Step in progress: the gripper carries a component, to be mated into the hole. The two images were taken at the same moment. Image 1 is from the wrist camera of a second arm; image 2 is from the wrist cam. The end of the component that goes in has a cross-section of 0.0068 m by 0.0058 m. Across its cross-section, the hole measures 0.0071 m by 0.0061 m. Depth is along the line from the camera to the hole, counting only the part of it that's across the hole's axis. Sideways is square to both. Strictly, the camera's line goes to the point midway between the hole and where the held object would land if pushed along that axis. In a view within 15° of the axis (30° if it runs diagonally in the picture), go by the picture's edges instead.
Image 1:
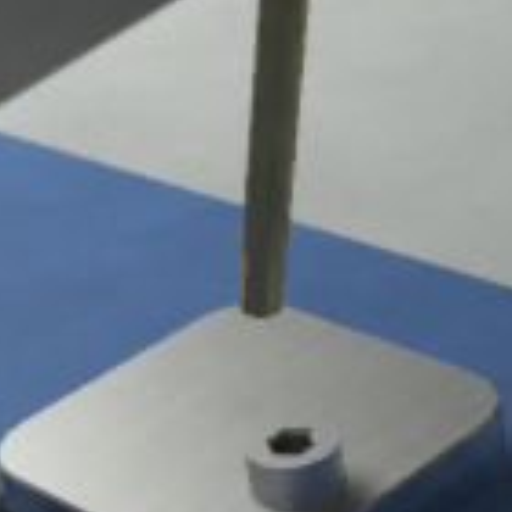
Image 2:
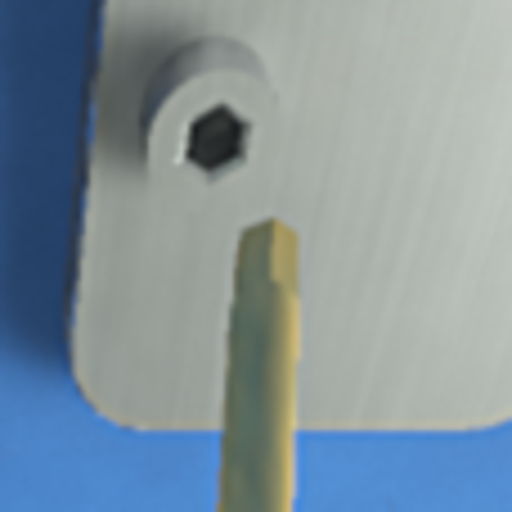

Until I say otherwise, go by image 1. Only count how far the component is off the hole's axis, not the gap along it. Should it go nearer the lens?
Yes

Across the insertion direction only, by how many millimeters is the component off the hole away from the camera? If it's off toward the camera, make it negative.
+1.8 mm

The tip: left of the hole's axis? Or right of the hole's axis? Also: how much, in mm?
1.8 mm left

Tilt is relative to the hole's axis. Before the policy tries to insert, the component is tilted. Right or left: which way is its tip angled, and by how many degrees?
Left, 12 degrees
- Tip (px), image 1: [259, 309]
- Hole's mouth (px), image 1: [292, 441]
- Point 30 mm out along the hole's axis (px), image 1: [264, 266]
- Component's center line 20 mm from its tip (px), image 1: [269, 184]
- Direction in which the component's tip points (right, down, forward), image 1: [-0.07, 0.82, 0.57]
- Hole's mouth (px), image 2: [214, 143]
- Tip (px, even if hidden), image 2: [267, 244]
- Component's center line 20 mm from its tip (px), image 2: [260, 381]
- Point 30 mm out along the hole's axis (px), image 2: [252, 287]
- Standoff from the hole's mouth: 22.2 mm
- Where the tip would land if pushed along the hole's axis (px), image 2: [237, 142]
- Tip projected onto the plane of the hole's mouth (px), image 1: [279, 436]
